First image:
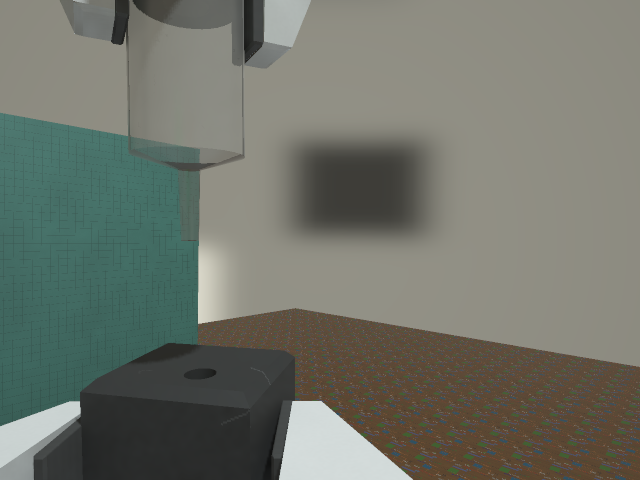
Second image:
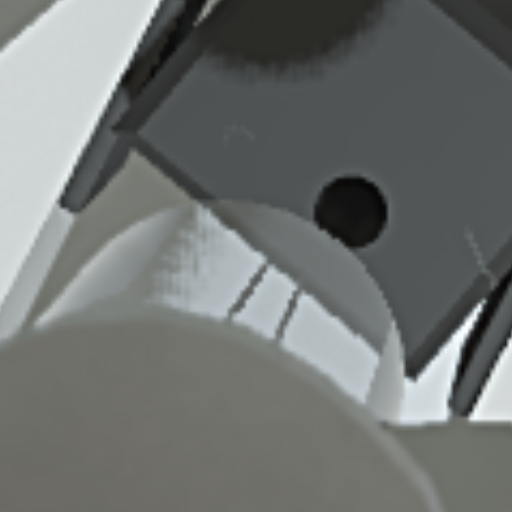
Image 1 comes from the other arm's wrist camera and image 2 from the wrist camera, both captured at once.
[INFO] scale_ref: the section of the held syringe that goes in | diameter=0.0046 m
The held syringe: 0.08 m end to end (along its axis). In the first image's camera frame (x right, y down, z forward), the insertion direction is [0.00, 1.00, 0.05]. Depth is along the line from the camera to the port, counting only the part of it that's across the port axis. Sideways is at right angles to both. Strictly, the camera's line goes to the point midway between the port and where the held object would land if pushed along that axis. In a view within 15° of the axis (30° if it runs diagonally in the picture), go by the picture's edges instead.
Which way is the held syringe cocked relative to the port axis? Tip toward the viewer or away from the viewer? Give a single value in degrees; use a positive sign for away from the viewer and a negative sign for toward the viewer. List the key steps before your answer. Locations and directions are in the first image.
Tip at (190, 240)
30 mm back along its center line: (188, 99)
If it were straight, that would be at (188, 99)
The difference has a component of 0.0 px away from the viewer
At about 1.28 px/mm, that's 0.0 / 1.28 = 0.0 mm
Its rear end leans asin(0.0 / 30) = 0° that way
=> 0
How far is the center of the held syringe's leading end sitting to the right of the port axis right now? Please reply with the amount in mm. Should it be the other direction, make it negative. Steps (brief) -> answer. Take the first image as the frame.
Tip at (190, 240), port at (200, 373)
Gap along the axis ≈ 28.1 mm
Pushed straight in, it lands at (191, 369)
Its miss has a component of 8.4 px to the left
Scale that way ≈ 4.87 px/mm
Offset = 8.4 / 4.87 = 1.7 mm
=> -1.7
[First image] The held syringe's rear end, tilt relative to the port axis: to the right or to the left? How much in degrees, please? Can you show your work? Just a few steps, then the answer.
Tip at (190, 240)
30 mm back along its center line: (188, 99)
If it were straight, that would be at (188, 99)
The difference has a component of 0.0 px to the right
At about 4.95 px/mm, that's 0.0 / 4.95 = 0.0 mm
Its rear end leans asin(0.0 / 30) = 0° that way
=> 0°
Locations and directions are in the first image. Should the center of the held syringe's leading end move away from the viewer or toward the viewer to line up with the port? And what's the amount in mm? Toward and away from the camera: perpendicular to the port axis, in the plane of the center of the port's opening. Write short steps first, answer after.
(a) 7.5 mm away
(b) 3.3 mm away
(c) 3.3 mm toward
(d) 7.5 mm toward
The first image: tip at (190, 240), port at (200, 373)
The second image: tip at (279, 282), port at (351, 212)
Let g be the gap along the axis, d the offset away from the first image's camera, and s the offset to the right in the first image
s ≈ -1.7 mm
In the first image it looks 27.6 mm out along the axis: 0.94 g + 0.33 d = 27.6
In the second image it looks 6.7 mm out along the axis: 0.33 g - 0.91 d - 0.24 s = 6.7
Solving: g = 28.2 mm, d = 3.3 mm
=> c
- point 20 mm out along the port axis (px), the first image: (199, 279)
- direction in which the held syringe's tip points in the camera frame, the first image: [0.00, 1.00, 0.05]
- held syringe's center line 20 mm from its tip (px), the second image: (219, 391)
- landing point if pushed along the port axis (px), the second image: (339, 172)
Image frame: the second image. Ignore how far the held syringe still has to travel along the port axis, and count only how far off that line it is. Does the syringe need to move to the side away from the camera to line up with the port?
Yes
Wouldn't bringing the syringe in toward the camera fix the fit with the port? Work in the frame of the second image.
No
